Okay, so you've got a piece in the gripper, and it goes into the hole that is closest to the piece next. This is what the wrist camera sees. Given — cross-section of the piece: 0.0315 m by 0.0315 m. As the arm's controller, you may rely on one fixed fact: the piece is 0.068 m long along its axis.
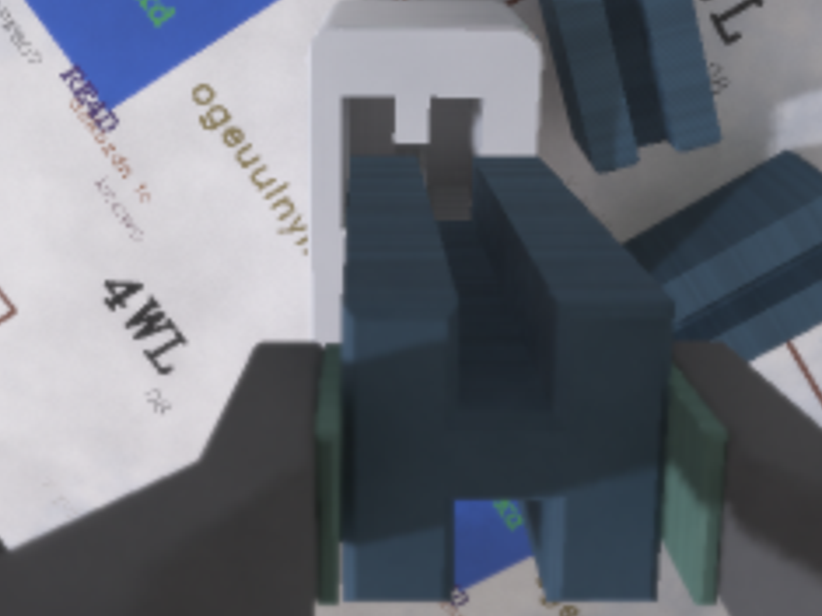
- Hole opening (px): x=410, y=164
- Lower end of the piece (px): x=442, y=244
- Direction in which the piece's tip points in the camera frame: [0.00, -0.16, 0.99]
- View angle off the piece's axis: 18 deg
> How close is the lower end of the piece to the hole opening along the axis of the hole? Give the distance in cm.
Unclear at this size: roughly 4.30 to 6.50 cm. A closer look would settle it.
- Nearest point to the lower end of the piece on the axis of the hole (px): x=414, y=267
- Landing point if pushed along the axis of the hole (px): x=431, y=146
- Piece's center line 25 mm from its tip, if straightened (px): x=450, y=313
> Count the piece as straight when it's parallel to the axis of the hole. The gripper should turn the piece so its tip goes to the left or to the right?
So the tip goes to the right.
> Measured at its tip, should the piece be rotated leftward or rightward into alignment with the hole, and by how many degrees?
Rightward, 3°
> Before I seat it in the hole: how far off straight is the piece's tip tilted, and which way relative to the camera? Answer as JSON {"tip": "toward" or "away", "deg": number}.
{"tip": "away", "deg": 5}
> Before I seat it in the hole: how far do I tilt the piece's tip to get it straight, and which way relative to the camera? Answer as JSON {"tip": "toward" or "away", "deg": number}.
{"tip": "toward", "deg": 5}
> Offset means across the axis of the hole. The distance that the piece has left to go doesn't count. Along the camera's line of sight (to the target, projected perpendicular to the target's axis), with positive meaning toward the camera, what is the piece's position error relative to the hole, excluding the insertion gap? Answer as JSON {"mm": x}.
{"mm": 4.0}
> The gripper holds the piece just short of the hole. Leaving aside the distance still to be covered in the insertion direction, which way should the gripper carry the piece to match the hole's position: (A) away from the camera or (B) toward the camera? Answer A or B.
A
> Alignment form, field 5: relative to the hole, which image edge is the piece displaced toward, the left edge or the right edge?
Right edge
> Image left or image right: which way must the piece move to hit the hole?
Image left
